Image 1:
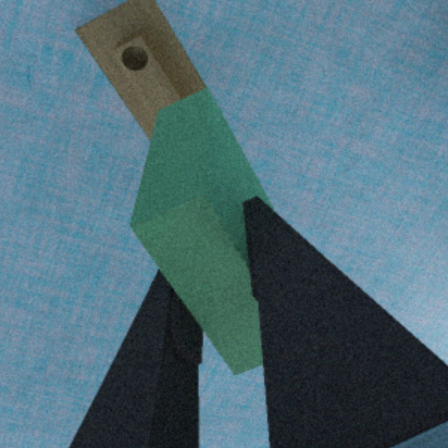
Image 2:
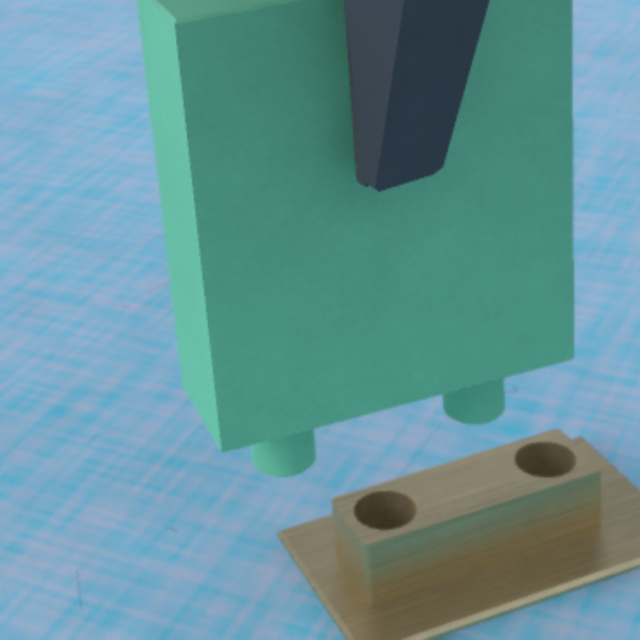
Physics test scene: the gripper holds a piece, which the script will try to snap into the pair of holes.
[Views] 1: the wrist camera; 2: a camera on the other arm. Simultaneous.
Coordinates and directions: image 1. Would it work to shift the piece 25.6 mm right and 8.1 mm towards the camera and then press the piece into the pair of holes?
No. That move goes the wrong way. Roll the piece 2 deg counterclockwise, as seen from its rear end. Shift the piece 25.6 mm left and 8.1 mm towards the camera. Then push it straight in.
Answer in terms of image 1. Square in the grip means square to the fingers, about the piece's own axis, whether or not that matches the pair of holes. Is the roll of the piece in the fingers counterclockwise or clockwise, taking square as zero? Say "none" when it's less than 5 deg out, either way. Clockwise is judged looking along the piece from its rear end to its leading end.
clockwise
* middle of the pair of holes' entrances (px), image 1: (154, 89)
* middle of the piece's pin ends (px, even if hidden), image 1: (218, 146)
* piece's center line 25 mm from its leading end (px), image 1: (219, 186)
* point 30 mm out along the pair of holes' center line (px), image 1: (145, 123)
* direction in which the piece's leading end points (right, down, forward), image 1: [-0.05, -0.39, 0.92]
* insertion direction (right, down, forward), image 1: [-0.06, -0.39, 0.92]
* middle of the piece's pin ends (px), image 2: (380, 435)
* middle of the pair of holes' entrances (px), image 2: (466, 484)
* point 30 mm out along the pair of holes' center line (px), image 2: (459, 321)
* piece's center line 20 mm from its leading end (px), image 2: (373, 310)
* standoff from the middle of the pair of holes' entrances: 26.1 mm
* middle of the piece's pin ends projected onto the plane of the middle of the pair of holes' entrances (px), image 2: (390, 584)
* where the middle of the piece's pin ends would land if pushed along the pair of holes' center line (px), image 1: (217, 114)
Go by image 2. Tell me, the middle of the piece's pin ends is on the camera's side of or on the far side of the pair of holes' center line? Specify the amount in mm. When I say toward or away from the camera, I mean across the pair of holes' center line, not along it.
23.8 mm to the camera's side
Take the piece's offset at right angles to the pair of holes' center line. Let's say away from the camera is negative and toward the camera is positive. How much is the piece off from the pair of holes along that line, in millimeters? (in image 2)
+23.8 mm
